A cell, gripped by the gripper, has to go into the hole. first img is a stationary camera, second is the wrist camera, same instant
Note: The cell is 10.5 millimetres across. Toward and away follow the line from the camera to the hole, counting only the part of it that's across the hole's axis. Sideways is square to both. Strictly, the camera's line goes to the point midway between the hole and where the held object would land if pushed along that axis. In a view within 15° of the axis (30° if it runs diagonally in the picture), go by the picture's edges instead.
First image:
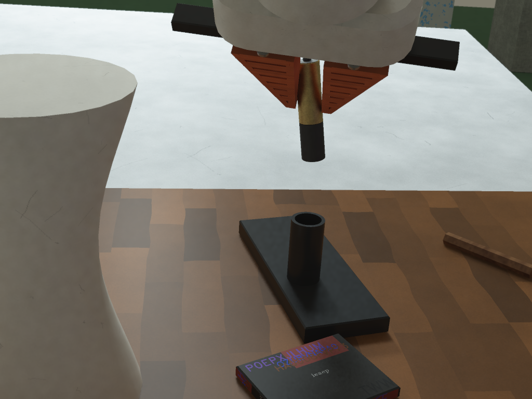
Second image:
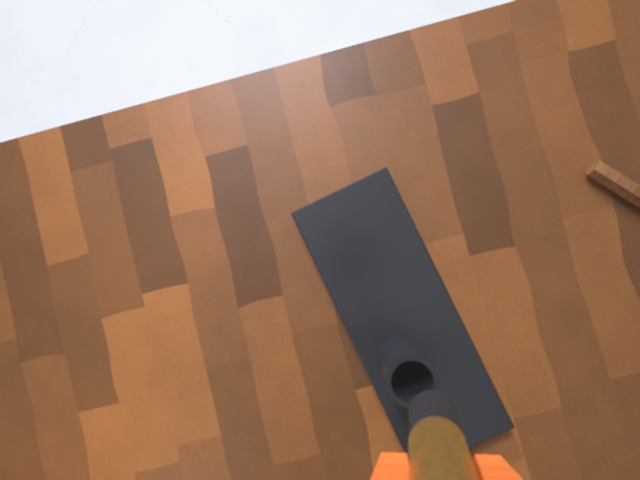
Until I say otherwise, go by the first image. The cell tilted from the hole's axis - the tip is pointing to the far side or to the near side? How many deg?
2° to the near side
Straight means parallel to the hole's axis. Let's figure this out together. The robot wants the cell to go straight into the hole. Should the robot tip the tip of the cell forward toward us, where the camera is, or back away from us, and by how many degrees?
Back away from us, 2 degrees.
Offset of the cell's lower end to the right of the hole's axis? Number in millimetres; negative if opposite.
0
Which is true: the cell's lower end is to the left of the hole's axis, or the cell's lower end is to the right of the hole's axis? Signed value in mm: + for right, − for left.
0
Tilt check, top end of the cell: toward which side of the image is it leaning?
Left
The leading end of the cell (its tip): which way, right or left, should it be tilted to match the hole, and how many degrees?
Left, 8°
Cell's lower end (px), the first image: (313, 158)
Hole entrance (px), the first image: (308, 219)
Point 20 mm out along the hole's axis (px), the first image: (311, 179)
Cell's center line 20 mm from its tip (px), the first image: (310, 115)
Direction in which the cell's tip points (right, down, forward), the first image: [0.08, 0.92, 0.38]
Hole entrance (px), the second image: (412, 381)
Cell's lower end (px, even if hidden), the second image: (432, 413)
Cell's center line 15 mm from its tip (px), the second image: (436, 440)
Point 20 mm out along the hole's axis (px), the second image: (424, 406)
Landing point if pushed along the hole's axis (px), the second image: (412, 375)
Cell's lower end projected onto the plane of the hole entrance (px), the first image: (308, 217)
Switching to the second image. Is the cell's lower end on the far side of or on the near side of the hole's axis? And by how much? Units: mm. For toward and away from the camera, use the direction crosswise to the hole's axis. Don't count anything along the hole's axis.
2 mm to the near side
